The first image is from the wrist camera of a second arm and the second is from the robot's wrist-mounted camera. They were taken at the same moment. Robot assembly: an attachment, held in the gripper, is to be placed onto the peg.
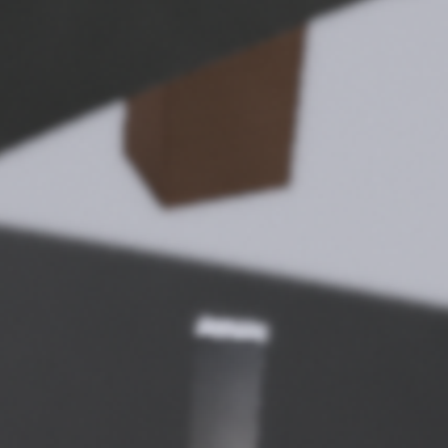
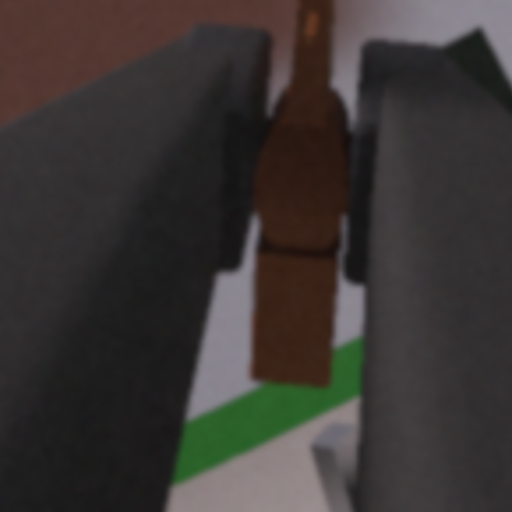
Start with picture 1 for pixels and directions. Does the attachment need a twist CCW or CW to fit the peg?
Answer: It needs a 29.2° twist CW.
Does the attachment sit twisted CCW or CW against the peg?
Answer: It sits twisted 29.2° CCW.
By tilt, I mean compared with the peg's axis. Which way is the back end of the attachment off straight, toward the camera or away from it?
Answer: Toward the camera, by 18.9°.
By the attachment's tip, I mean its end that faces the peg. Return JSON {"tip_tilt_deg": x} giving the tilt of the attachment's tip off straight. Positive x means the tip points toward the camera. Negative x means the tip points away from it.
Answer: {"tip_tilt_deg": -18.9}
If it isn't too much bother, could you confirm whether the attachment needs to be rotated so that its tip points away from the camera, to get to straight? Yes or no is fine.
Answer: No
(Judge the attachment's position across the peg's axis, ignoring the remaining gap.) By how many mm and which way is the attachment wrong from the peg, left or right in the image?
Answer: 2.9 mm left
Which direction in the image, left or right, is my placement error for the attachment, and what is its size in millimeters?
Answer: Left, 2.9 mm
